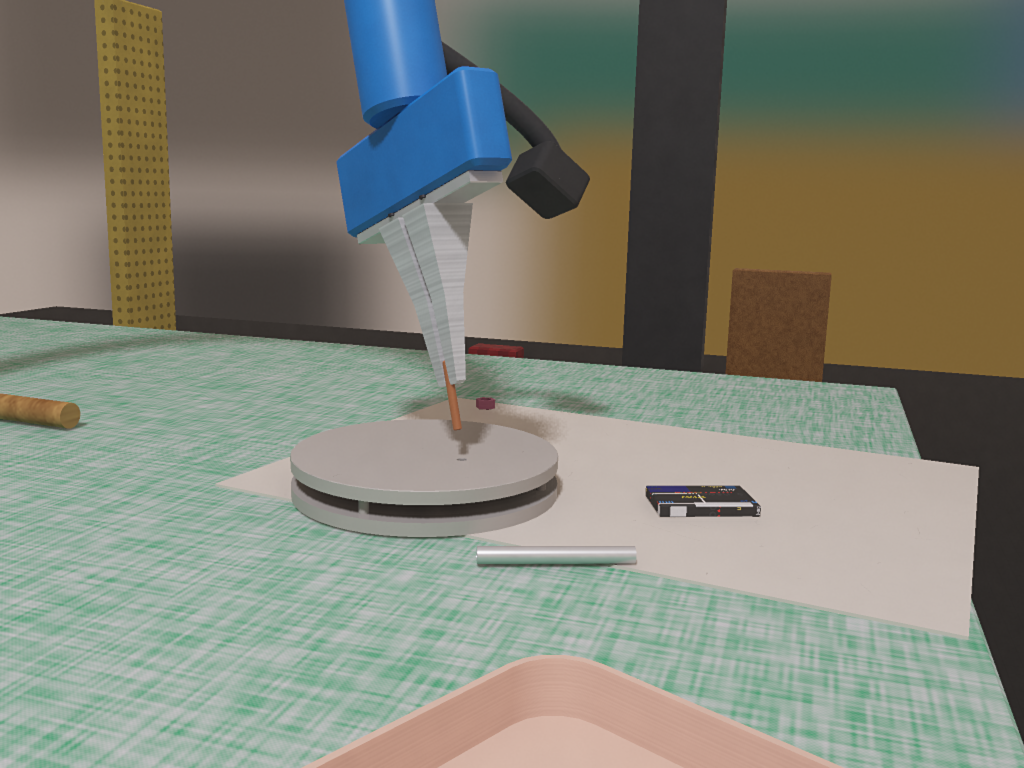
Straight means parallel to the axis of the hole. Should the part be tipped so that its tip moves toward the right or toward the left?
Its tip should move toward the left.
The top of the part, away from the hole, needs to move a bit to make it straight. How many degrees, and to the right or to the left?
10° to the right
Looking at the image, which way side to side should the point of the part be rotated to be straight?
Left
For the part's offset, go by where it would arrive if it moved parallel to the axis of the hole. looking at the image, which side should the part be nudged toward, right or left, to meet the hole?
right
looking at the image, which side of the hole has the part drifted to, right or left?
left
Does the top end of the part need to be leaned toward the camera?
Yes
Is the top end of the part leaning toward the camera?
No
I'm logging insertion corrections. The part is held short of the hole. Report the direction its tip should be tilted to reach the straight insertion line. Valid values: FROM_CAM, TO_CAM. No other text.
FROM_CAM
